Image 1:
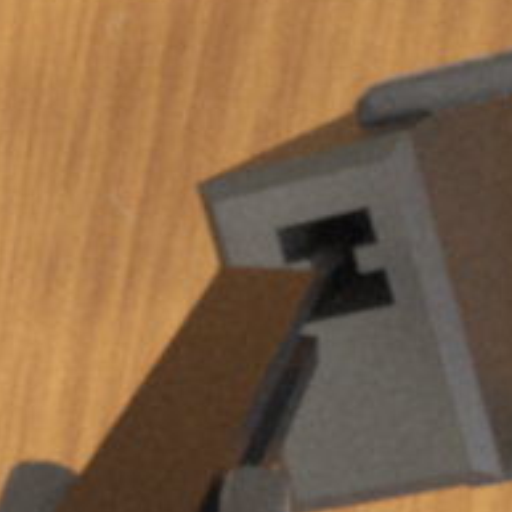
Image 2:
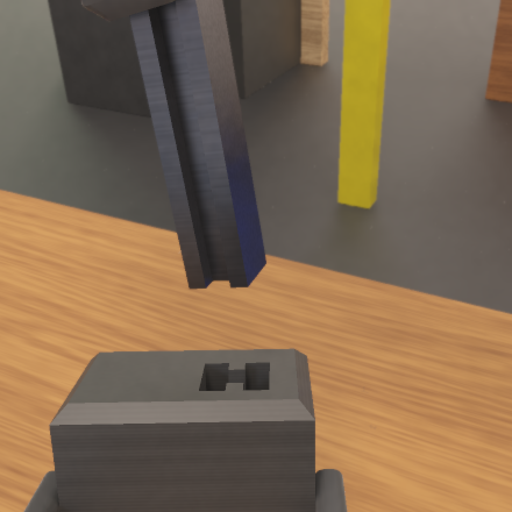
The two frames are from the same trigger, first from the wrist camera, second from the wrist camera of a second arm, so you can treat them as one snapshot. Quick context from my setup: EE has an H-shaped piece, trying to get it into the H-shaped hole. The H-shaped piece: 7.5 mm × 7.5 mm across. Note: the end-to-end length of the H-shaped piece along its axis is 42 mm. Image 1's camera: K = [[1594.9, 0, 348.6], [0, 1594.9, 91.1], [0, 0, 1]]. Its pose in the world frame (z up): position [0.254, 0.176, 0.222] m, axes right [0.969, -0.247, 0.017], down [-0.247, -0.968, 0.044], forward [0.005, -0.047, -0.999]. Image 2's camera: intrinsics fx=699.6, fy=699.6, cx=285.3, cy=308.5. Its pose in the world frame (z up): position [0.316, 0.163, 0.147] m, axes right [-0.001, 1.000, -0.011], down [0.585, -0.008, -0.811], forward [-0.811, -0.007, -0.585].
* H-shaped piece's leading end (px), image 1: (269, 313)
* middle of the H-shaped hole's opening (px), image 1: (334, 266)
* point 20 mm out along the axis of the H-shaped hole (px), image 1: (256, 327)
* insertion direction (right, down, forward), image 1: [0.27, -0.12, 0.95]
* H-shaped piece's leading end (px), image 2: (228, 275)
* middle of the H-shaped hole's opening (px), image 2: (235, 376)
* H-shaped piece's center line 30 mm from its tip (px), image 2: (178, 13)
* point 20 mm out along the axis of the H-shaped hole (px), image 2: (230, 219)
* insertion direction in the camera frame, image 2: [0.01, 0.95, 0.31]
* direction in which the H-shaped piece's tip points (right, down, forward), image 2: [0.15, 0.90, 0.40]
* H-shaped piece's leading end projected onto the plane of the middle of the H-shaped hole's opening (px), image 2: (232, 370)
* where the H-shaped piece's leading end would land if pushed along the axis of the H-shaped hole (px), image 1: (318, 276)
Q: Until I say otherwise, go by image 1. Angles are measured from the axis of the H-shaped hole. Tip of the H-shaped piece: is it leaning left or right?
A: Left.
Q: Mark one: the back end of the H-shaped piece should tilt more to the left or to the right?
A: left
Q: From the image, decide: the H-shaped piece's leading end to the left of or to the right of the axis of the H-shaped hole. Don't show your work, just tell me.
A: left
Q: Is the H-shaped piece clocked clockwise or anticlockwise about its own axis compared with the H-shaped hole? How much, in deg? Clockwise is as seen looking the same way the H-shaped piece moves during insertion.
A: clockwise, 17°
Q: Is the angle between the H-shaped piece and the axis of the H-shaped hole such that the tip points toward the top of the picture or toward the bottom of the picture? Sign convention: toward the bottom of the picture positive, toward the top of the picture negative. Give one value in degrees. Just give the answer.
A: -6
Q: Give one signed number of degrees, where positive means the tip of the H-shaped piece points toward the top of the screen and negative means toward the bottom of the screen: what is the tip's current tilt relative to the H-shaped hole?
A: 6
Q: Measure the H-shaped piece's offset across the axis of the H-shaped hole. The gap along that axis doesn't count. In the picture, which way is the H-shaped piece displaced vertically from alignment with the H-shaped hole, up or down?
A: Down
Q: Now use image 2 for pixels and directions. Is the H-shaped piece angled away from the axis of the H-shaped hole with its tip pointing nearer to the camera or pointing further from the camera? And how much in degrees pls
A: further, 5°
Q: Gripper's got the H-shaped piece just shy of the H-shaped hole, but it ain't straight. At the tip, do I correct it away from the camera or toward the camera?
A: Toward
